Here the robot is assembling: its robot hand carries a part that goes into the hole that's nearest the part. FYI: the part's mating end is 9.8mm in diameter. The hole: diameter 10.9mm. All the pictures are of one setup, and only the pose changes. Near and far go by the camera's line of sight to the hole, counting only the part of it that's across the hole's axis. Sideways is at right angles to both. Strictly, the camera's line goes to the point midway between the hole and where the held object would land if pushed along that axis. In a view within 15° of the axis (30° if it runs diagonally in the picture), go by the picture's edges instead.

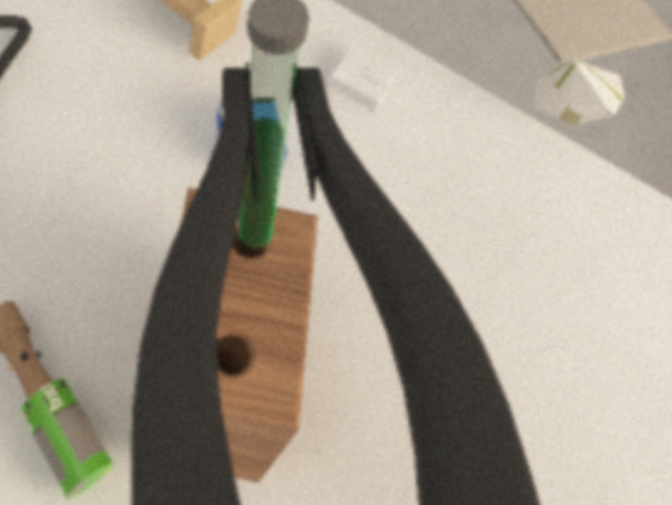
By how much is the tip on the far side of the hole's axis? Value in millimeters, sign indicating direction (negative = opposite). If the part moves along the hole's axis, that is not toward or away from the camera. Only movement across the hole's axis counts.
-3
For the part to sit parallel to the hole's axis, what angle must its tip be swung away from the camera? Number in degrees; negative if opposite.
-3

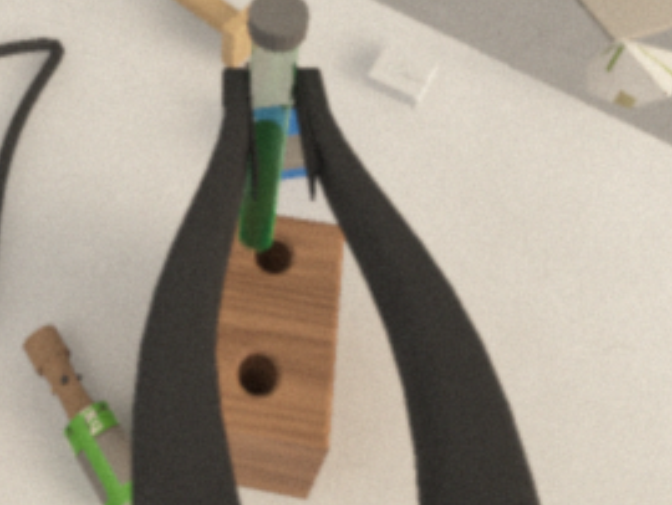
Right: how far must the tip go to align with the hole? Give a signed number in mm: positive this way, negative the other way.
+6
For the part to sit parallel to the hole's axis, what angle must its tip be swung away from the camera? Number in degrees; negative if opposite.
+1

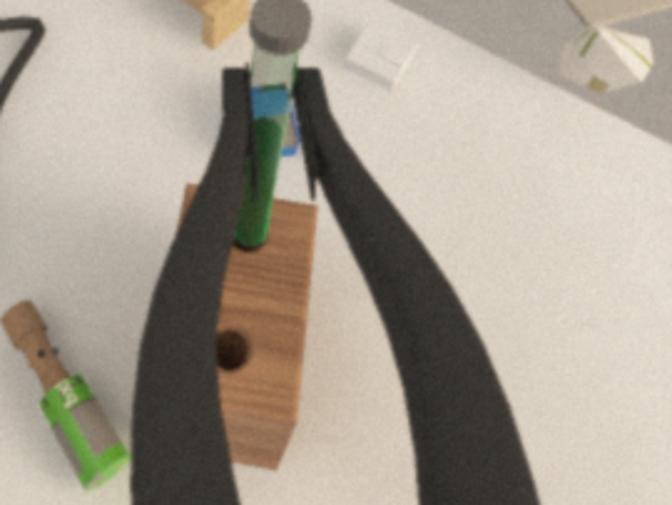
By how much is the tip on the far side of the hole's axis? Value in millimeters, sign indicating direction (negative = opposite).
-4
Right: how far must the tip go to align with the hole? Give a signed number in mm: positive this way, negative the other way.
-1
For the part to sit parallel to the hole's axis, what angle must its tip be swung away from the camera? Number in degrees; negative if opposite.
+1

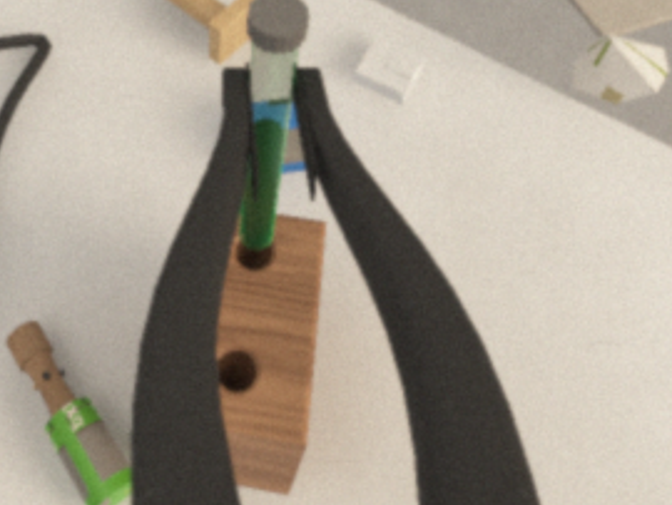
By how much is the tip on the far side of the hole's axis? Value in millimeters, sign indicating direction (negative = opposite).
0
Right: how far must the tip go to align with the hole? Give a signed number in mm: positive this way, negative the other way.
0
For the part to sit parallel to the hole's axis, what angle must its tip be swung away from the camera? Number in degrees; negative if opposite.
0
